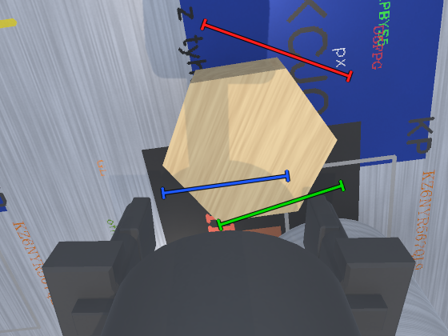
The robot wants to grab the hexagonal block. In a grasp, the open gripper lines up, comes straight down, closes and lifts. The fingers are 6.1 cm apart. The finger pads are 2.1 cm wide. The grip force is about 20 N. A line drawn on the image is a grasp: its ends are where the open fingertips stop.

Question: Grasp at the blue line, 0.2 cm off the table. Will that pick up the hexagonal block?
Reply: No
